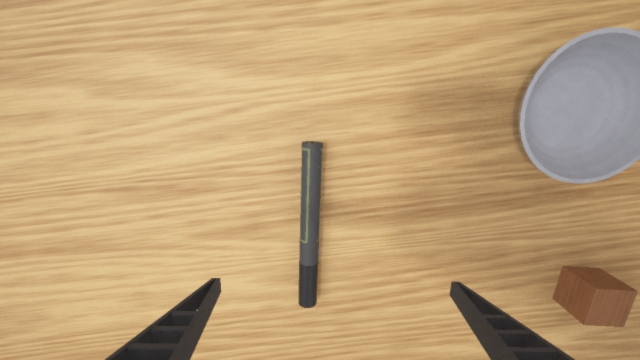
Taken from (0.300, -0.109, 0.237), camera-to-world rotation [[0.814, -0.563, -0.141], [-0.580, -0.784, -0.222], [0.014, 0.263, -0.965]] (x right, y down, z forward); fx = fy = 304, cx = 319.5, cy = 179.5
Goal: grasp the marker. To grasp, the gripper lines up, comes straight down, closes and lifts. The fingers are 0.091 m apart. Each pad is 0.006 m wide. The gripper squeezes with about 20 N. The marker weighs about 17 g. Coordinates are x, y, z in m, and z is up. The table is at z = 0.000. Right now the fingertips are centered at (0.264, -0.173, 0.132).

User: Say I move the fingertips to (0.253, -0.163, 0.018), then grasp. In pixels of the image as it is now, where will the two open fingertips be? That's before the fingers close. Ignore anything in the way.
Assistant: (245, 192) and (366, 195)

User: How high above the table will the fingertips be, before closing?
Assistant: 0.018 m

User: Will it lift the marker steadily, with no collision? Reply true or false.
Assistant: false

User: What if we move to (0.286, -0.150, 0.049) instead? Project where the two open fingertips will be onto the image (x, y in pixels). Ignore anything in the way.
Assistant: (262, 162) and (405, 166)

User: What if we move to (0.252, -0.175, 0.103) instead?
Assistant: (221, 266) and (405, 269)
